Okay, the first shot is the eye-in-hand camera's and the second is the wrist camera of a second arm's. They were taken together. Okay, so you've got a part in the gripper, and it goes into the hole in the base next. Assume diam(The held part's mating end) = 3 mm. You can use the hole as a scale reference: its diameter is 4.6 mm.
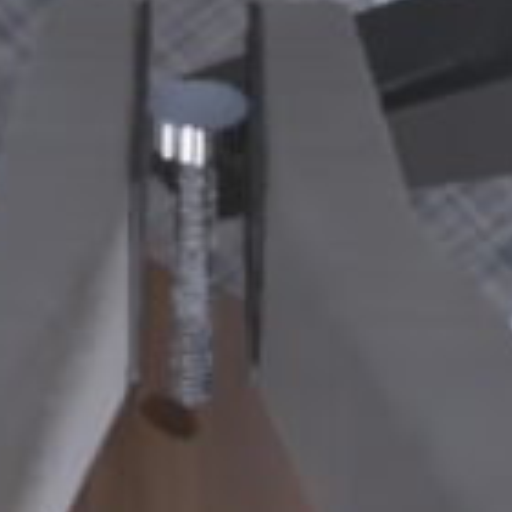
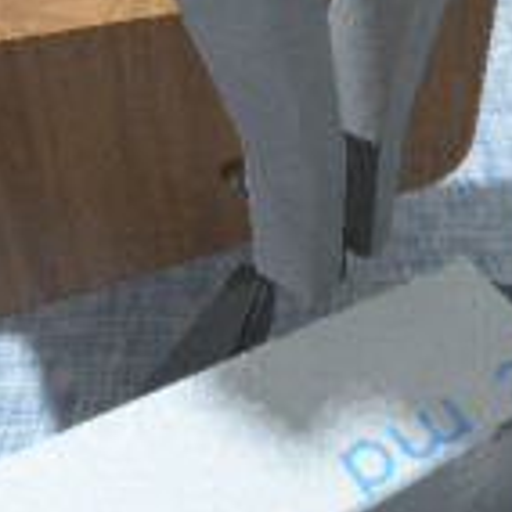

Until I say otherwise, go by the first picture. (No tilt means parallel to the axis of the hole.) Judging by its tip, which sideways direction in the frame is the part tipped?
Right

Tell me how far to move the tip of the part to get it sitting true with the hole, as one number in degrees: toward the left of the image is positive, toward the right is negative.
24°
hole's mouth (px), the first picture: [171, 412]
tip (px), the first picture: [190, 394]
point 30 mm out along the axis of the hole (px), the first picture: [367, 83]
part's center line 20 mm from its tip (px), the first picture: [196, 151]
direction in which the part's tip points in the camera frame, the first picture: [-0.02, 0.95, 0.32]
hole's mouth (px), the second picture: [232, 171]
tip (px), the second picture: [232, 178]
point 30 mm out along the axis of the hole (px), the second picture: [302, 272]
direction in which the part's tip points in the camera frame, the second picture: [-0.83, -0.40, 0.39]
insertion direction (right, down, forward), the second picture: [-0.51, -0.56, 0.65]
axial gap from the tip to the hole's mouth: 1.7 mm
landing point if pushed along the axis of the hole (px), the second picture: [229, 173]
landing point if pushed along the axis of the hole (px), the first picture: [180, 412]
